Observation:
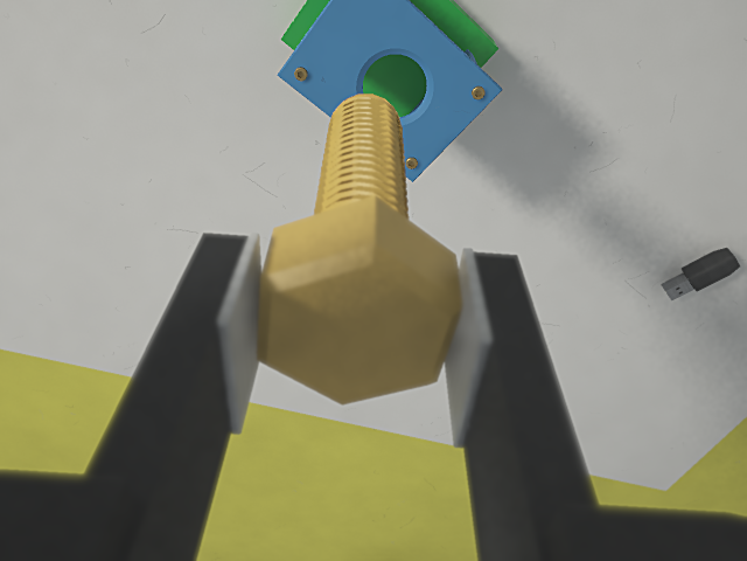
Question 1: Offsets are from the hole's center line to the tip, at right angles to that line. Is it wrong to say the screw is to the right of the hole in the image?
Yes

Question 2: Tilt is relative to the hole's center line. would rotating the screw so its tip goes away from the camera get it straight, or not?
yes

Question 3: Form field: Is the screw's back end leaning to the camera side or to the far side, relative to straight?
The back end leans 2° to the far side.
